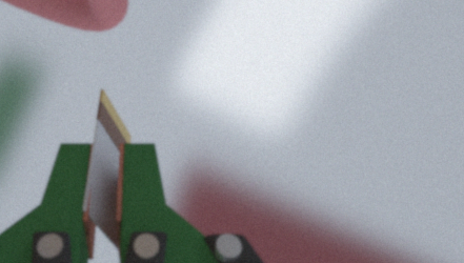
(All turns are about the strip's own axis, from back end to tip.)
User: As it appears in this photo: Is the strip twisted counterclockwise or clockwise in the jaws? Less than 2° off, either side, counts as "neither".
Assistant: Counterclockwise

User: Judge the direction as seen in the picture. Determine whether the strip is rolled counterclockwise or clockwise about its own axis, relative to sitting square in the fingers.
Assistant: Counterclockwise

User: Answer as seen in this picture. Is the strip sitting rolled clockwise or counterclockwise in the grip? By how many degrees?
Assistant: 20° counterclockwise

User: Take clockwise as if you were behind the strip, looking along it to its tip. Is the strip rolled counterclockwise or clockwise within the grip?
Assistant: Counterclockwise
